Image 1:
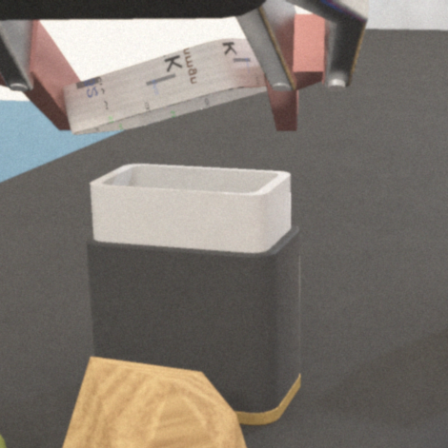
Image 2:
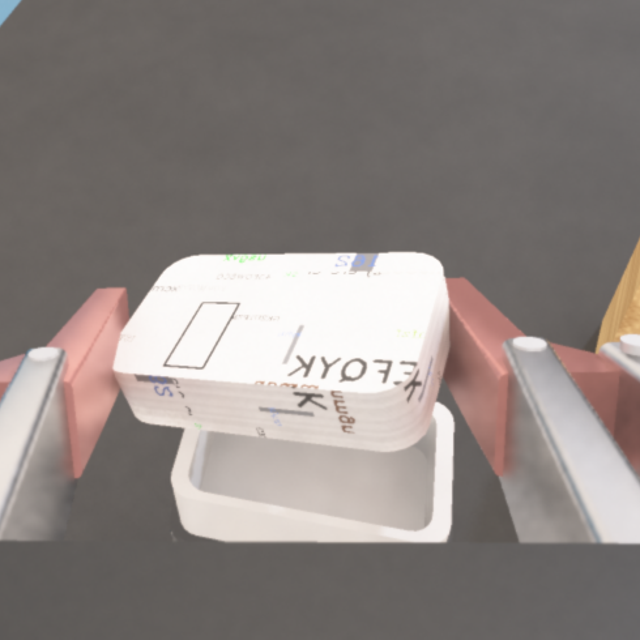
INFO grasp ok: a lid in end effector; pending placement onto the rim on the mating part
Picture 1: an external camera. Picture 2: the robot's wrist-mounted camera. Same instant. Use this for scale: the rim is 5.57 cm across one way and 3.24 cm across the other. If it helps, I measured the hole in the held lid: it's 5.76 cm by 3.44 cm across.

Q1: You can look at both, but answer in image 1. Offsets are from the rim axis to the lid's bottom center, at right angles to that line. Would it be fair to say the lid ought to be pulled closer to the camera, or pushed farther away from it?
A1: pulled

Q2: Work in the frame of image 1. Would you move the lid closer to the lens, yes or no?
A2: Yes

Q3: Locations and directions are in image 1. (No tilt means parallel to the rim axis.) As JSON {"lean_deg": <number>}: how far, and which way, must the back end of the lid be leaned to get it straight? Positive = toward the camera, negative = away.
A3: {"lean_deg": 14}

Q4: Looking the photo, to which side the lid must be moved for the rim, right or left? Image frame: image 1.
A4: Right

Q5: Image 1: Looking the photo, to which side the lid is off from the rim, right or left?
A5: Left

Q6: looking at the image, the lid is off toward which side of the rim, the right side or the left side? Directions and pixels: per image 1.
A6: the left side

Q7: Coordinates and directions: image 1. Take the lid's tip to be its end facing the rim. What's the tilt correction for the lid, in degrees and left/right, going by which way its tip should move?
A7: 11° left

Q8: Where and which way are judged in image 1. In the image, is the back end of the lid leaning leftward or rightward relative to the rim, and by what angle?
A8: Leftward, 11°
